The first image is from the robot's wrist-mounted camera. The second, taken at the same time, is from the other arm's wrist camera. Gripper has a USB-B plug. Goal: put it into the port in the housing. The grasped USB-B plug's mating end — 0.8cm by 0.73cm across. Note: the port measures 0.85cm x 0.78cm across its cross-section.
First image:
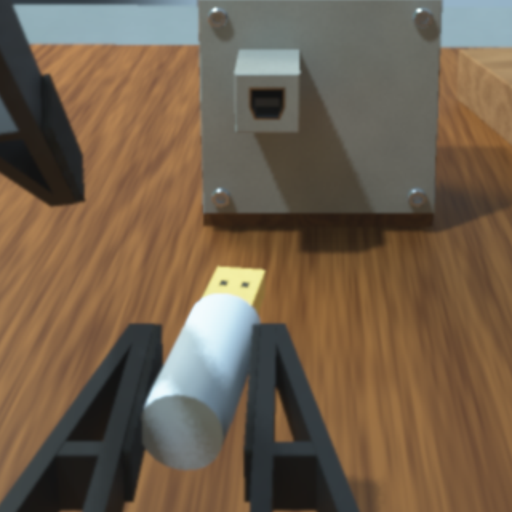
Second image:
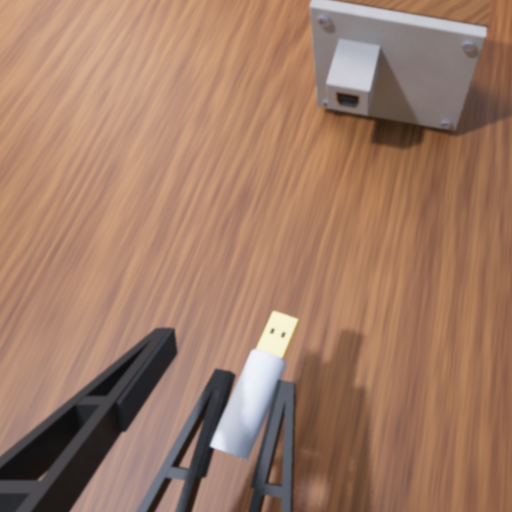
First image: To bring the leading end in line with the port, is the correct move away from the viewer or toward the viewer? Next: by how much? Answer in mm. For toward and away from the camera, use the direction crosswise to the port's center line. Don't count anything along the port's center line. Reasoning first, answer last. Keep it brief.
The first image: leading end at [241, 288], port at [267, 103]
The second image: leading end at [286, 318], port at [347, 100]
Let g be the gap along the axis, d the offset away from the first image's camera, and s the offset to the right in the first image
s ≈ -1.7 mm
In the first image it looks 30.9 mm out along the axis: 0.32 g + 0.95 d + 0.01 s = 30.9
In the second image it looks 70.5 mm out along the axis: 0.81 g + 0.59 d - 0.03 s = 70.5
Solving: g = 83.8 mm, d = 4.3 mm
Answer: 4.3 mm toward
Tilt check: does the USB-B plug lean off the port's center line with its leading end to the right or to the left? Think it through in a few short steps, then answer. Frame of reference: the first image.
Leading end at [241, 288]
30 mm back along its center line: [196, 394]
If it were straight, that would be at [229, 405]
The difference has a component of 33.9 px to the left
At about 7.42 px/mm, that's 33.9 / 7.42 = 4.6 mm
Its rear end leans asin(4.6 / 30) = 9° that way, so its leading end points to the right
Answer: right
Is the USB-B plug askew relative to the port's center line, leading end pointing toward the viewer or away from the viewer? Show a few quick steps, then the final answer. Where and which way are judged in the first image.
Leading end at [241, 288]
30 mm back along its center line: [196, 394]
If it were straight, that would be at [229, 405]
The difference has a component of 5.8 px toward the viewer
At about 6.52 px/mm, that's 5.8 / 6.52 = 0.9 mm
Its rear end leans asin(0.9 / 30) = 2° that way, so its leading end points away from the viewer
Answer: away
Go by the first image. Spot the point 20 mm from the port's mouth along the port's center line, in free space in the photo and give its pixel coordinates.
[264, 131]
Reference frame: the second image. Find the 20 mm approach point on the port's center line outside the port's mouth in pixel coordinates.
[336, 142]
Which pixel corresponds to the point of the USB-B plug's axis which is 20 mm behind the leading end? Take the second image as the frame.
[258, 384]
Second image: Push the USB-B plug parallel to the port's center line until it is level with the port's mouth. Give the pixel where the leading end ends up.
[342, 105]
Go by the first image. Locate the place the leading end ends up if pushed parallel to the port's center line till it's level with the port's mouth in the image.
[259, 117]
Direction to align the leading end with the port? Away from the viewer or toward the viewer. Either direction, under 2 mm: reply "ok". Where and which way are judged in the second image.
toward
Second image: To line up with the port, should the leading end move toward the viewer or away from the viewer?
toward
